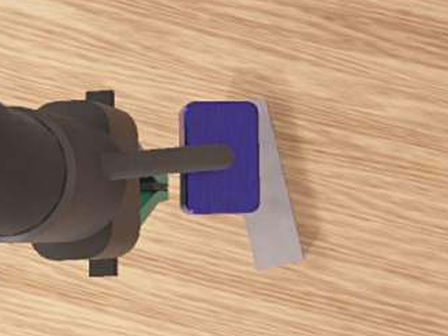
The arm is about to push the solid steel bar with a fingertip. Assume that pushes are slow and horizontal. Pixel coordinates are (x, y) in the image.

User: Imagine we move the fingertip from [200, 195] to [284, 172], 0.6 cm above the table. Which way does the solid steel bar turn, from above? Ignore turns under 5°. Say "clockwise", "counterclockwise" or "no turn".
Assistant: clockwise
